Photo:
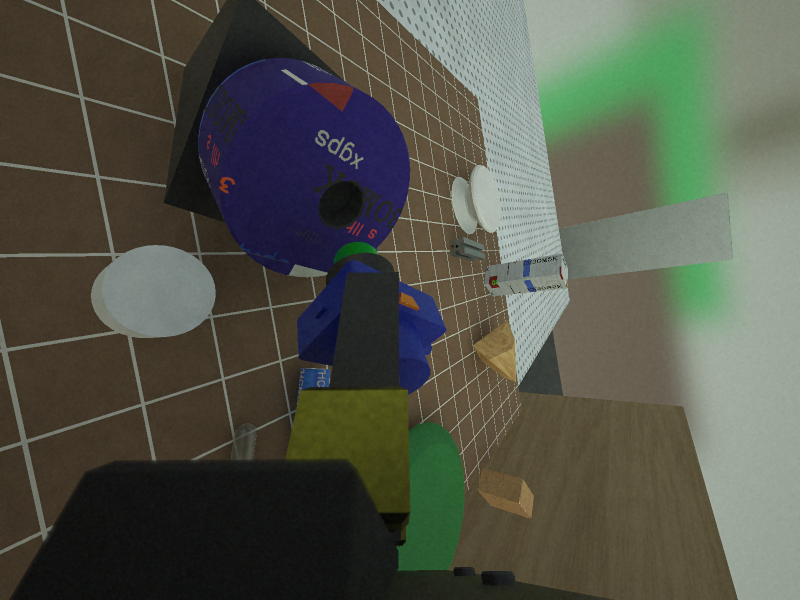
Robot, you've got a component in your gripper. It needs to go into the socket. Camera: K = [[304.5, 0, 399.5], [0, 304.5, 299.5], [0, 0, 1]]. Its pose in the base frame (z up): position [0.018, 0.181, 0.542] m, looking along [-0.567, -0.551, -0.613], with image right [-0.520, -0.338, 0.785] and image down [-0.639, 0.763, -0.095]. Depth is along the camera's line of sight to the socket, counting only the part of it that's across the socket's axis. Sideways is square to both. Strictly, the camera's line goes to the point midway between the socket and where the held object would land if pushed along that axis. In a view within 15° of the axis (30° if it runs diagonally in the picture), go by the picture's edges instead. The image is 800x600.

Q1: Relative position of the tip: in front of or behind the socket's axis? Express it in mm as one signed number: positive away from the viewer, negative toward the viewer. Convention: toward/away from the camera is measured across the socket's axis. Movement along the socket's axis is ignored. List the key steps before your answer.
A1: Tip at (356, 259), socket at (342, 206)
Gap along the axis ≈ 13.3 mm
Pushed straight in, it lands at (341, 241)
Its miss has a component of 25.5 px away from the viewer
Scale that way ≈ 2.03 px/mm
Offset = 25.5 / 2.03 = 12.6 mm
=> +12.6

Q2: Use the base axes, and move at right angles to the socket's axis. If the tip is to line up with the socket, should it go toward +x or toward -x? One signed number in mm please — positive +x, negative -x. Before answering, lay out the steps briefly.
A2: Move to the right ≈ 9.6 mm, along [0.04, -0.74, 0.67]
Move away from the viewer ≈ -12.6 mm, along [-0.93, -0.28, -0.26]
x: 9.6 × 0.04 + -12.6 × -0.93 = 12.1 mm
=> +12.1

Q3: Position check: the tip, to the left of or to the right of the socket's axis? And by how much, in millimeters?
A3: Left, 9.6 mm

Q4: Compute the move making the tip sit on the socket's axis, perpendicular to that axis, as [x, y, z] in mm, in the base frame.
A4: [12.0, -3.6, 9.6]

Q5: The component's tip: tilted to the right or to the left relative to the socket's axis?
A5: Right

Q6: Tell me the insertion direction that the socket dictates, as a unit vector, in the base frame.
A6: [0.38, -0.61, -0.70]

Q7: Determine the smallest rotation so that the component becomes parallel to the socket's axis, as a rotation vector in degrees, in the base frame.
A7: [16, -1, 10]
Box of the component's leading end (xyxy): [334, 242, 376, 274]
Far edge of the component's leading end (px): (366, 271)
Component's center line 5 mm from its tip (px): (358, 267)
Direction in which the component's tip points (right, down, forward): [-0.24, -0.74, 0.63]
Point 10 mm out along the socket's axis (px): (354, 218)
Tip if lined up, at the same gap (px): (358, 223)
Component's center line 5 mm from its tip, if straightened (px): (362, 266)
